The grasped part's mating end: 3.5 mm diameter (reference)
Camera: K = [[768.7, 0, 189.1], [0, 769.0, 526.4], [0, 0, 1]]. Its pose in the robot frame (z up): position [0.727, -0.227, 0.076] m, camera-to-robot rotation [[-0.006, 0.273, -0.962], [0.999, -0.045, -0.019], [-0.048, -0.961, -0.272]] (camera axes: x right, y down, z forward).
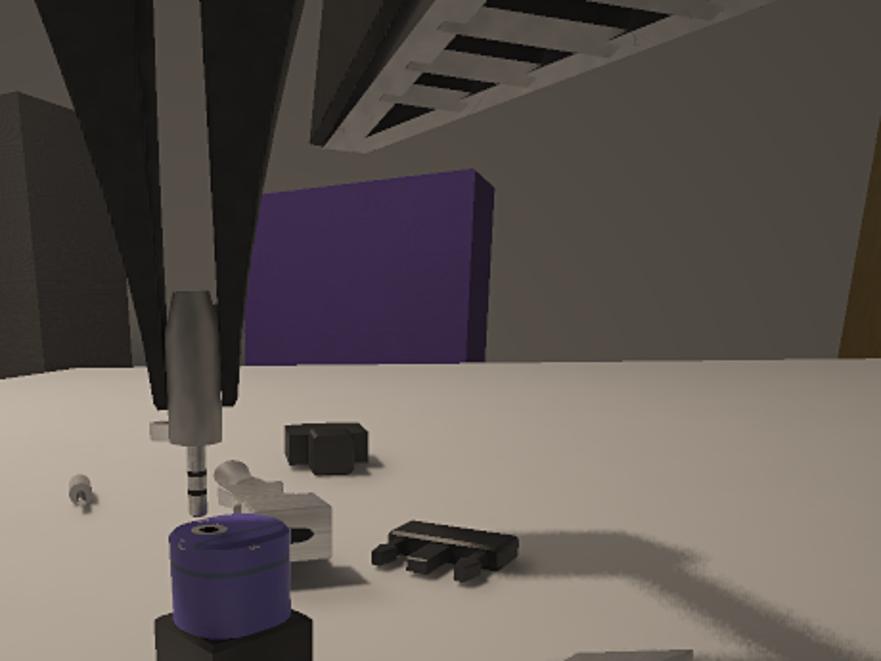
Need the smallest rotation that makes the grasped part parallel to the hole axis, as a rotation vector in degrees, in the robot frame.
[1, -2, 0]
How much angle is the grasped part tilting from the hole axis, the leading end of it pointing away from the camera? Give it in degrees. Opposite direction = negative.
2
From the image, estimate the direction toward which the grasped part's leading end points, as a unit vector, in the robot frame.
[-0.04, -0.01, -1.00]
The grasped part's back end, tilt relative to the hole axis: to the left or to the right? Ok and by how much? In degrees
right, 1°
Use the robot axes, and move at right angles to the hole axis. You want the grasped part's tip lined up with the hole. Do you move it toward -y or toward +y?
+y
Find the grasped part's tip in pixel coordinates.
[198, 515]
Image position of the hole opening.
[209, 529]
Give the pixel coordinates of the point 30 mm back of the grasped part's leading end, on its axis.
[192, 349]
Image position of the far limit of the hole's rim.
[209, 527]
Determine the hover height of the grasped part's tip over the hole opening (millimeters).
2.5 mm
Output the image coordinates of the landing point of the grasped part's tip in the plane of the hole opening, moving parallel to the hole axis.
[198, 528]
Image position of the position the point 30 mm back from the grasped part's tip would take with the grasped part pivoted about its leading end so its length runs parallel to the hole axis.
[190, 349]
